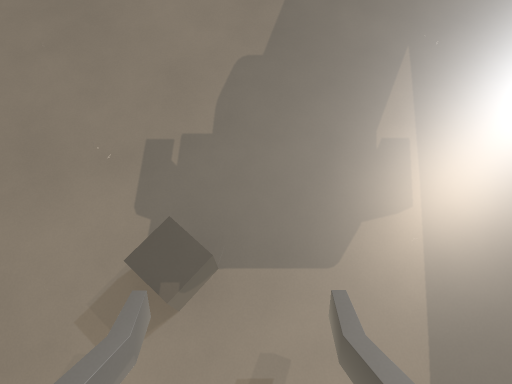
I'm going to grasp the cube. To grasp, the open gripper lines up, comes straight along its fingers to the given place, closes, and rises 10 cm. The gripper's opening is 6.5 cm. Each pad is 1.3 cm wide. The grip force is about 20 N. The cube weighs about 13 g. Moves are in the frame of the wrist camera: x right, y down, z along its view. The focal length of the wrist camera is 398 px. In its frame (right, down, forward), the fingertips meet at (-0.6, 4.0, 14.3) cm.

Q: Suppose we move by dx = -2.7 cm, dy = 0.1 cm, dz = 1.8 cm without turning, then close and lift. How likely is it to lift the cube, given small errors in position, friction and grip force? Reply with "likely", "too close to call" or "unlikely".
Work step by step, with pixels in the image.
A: Open fingertips: (95, 292) and (255, 292)
Their height above the table: 1.3 cm
Way in: clear.
The fingers overlap it by 1.2 cm from their tips.
They meet a corner or a slope.
That's too steep for friction to hold.
Answer: unlikely

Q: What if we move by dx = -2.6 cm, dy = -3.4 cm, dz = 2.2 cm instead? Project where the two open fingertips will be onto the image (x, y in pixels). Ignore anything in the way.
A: (100, 208) and (257, 207)

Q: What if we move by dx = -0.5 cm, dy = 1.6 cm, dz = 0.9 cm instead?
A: (142, 338) and (312, 338)

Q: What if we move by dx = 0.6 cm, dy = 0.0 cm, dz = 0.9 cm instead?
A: (171, 297) and (340, 296)

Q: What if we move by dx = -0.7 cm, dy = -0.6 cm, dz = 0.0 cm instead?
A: (130, 287) and (311, 286)

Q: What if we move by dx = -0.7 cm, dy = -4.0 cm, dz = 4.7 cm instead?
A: (161, 192) and (297, 192)
